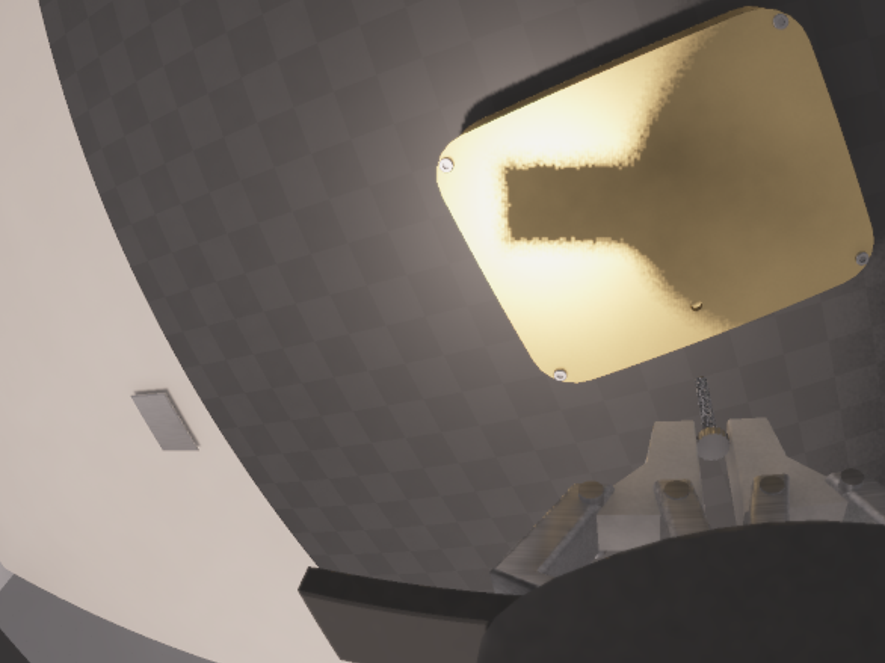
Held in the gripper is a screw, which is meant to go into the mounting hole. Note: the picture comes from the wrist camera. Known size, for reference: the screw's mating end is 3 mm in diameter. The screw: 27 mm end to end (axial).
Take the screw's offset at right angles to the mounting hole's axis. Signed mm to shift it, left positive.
-2.0 mm

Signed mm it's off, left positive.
2.0 mm

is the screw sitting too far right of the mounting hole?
no

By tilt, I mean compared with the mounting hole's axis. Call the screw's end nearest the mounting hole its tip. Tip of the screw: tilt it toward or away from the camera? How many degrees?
Toward, 4°

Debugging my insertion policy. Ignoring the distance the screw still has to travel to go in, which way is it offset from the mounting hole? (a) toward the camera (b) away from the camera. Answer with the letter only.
b

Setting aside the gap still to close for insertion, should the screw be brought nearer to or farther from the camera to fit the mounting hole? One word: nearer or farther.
nearer
